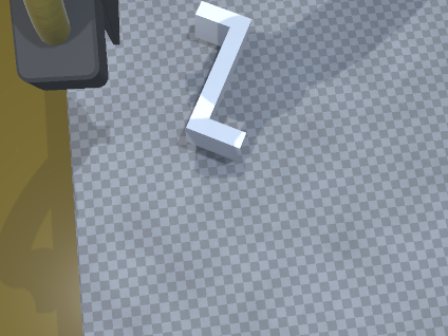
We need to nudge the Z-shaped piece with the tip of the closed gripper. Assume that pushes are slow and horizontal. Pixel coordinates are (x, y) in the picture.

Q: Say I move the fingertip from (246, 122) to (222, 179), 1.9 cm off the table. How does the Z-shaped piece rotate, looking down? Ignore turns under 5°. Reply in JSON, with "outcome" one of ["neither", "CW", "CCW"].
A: {"outcome": "CW"}
